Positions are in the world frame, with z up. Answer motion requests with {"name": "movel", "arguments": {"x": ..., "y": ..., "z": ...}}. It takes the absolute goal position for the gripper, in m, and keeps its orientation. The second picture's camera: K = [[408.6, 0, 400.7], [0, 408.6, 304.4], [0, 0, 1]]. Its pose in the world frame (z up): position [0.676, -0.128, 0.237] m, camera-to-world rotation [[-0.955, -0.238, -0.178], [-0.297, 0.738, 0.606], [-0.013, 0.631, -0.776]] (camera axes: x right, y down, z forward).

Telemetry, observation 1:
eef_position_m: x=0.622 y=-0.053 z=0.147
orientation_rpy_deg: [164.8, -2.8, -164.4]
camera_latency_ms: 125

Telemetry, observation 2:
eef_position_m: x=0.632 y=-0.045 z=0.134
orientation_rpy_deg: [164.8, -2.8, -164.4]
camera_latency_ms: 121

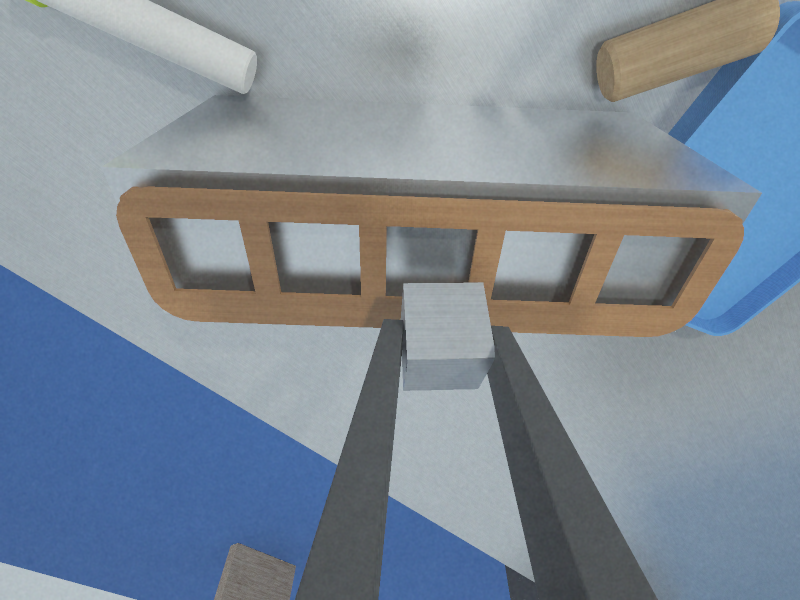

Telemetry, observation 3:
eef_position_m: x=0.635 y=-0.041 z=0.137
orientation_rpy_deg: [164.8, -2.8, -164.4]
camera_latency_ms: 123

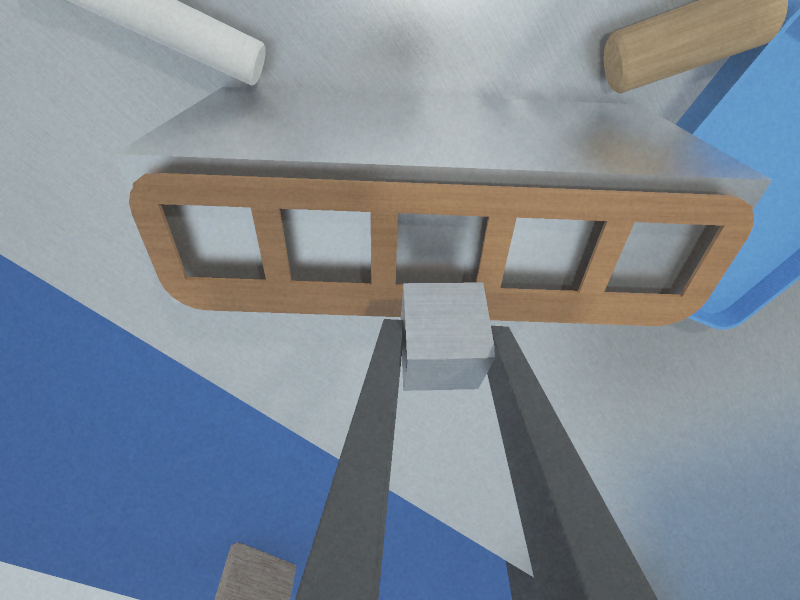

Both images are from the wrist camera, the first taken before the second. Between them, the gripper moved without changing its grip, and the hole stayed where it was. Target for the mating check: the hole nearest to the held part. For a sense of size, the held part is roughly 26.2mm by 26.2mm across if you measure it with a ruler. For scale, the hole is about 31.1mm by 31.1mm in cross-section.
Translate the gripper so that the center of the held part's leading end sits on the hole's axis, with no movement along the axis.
{"name": "movel", "arguments": {"x": 0.638, "y": -0.052, "z": 0.137}}
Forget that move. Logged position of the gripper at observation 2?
x=0.632 y=-0.045 z=0.134
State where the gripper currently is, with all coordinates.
x=0.635 y=-0.041 z=0.137
